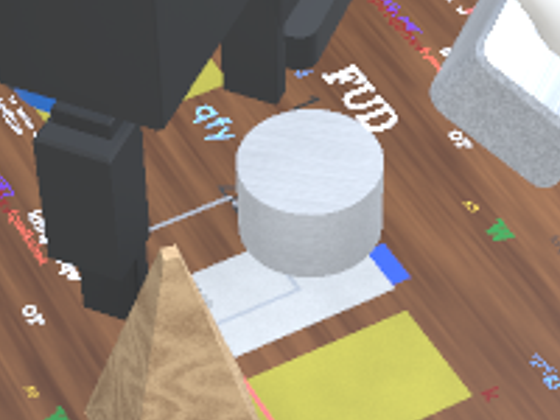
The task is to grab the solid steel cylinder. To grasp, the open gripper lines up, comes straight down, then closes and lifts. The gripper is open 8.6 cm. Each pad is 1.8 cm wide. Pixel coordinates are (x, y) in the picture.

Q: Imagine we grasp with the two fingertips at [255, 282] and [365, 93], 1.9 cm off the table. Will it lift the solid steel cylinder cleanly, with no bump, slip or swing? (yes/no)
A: yes
